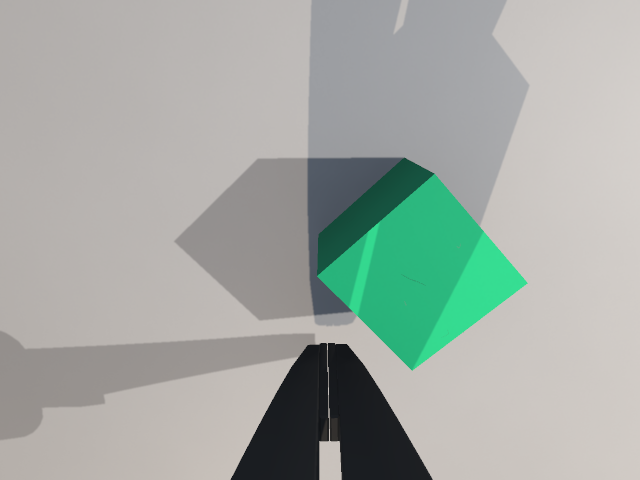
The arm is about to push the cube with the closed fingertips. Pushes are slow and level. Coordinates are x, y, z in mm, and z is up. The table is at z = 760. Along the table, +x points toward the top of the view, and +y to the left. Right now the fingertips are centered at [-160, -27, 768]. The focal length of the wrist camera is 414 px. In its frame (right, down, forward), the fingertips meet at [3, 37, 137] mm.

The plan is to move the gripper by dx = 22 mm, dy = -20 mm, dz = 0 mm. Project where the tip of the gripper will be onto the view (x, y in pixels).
[390, 291]

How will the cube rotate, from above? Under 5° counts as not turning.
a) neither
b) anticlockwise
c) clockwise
b

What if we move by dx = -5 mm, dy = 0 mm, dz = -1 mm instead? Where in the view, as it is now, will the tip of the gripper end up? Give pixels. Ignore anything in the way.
[327, 364]

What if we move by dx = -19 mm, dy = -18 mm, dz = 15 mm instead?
[387, 433]

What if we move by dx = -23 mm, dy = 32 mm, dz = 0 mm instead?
[236, 410]

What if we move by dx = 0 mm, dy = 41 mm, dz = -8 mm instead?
[210, 340]
